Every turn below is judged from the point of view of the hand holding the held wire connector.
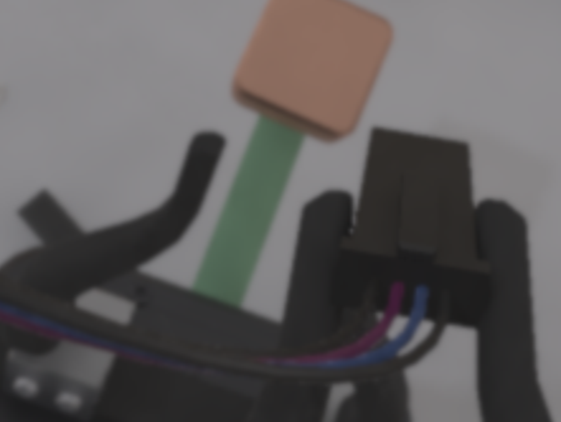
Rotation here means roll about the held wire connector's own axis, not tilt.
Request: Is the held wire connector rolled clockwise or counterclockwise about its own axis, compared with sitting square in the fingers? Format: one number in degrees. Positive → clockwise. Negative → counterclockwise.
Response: 6.7
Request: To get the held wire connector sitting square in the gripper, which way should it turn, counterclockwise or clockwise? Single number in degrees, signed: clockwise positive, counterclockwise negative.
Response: -6.7
